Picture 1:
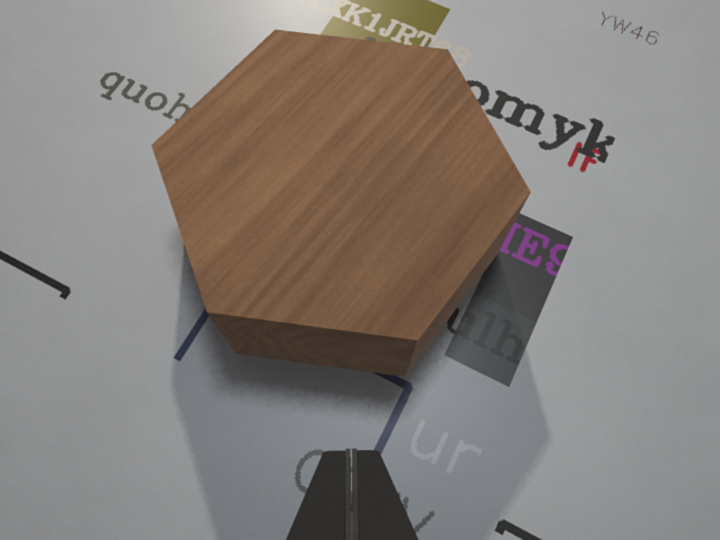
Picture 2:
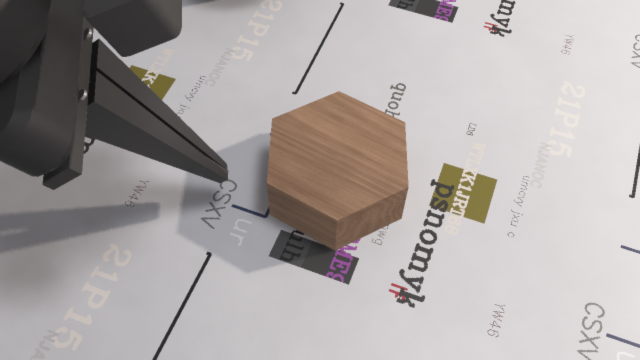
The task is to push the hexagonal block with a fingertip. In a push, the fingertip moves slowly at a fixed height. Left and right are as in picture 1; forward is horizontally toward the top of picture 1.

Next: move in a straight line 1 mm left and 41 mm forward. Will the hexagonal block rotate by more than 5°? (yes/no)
no
